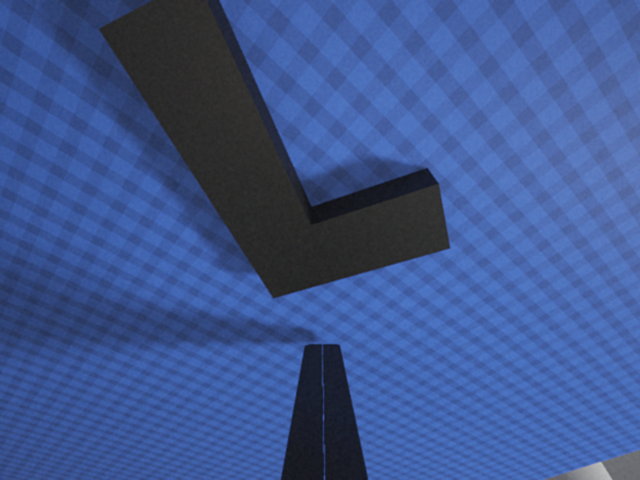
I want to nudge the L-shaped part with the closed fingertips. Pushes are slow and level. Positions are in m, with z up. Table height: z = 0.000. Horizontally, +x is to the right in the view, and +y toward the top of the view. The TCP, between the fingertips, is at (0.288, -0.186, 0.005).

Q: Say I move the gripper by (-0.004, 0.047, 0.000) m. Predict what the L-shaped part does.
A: It slides along with almost no turn.

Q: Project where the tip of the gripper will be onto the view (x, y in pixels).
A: (308, 251)

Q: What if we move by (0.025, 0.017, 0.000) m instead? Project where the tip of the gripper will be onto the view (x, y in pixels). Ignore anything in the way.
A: (392, 318)
